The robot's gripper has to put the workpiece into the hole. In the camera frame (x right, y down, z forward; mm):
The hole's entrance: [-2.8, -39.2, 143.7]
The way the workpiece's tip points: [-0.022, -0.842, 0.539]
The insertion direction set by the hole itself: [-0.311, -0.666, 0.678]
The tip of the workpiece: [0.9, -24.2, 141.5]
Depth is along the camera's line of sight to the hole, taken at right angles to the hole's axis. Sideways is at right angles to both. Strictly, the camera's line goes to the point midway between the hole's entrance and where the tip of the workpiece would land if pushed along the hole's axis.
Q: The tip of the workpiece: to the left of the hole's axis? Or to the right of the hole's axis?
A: Left

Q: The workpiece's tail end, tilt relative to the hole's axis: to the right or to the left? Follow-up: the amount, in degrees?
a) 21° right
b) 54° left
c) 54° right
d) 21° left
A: d

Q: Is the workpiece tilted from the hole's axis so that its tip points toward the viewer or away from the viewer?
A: Toward

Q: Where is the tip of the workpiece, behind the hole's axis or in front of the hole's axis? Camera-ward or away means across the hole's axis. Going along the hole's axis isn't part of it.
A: Behind
